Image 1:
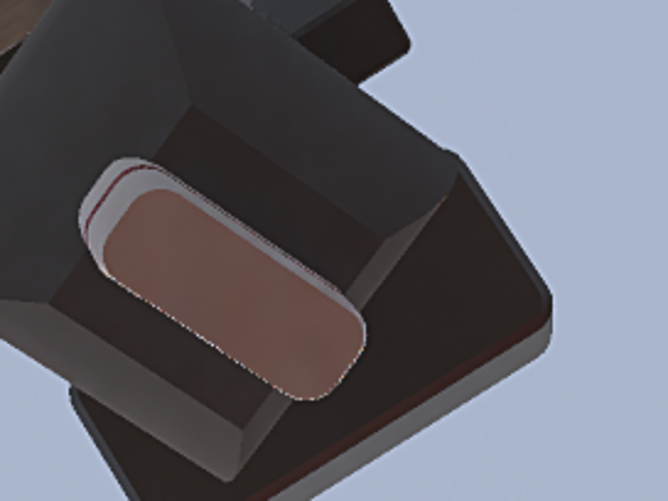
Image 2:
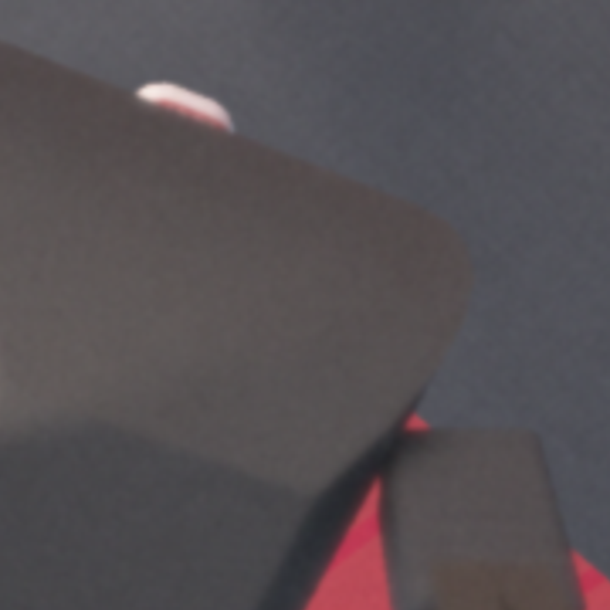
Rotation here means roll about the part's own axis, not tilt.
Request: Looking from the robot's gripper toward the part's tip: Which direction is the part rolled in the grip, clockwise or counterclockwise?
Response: Clockwise
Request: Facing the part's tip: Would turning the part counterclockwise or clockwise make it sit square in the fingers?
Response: Clockwise
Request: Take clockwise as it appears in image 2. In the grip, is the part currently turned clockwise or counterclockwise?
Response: Clockwise
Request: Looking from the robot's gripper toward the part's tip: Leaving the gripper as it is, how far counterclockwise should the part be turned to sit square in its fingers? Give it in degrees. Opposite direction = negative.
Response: +22
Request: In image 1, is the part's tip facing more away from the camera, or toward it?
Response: Toward
